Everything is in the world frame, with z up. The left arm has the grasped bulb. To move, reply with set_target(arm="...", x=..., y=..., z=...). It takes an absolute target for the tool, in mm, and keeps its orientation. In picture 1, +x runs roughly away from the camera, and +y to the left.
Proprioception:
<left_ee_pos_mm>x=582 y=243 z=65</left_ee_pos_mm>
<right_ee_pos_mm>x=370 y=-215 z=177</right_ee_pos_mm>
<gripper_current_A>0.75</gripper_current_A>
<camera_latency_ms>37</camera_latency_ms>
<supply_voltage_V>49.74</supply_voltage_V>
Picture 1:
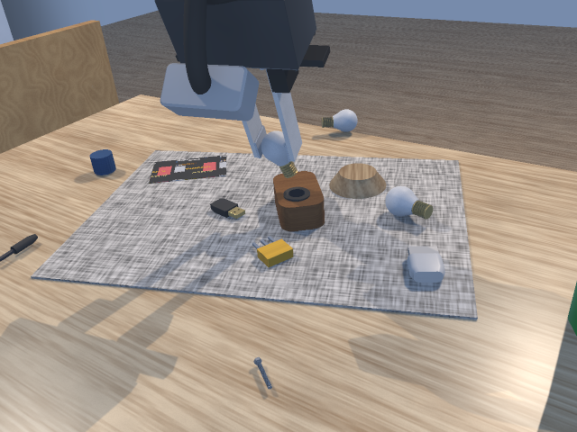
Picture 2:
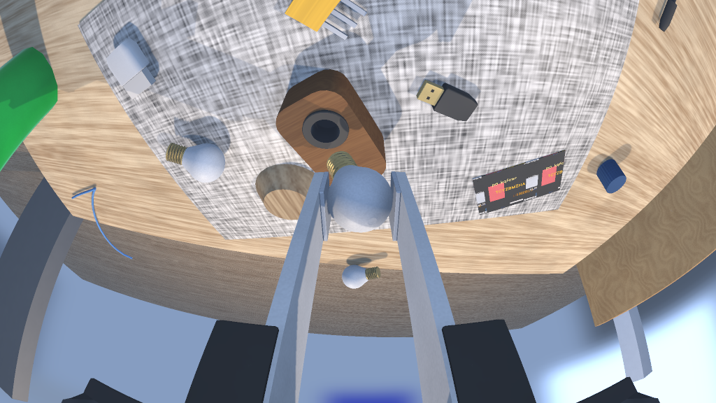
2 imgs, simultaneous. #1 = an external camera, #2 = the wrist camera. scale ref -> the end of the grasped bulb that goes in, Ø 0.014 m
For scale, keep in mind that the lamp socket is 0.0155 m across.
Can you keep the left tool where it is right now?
set_target(arm="left", x=582, y=243, z=65)
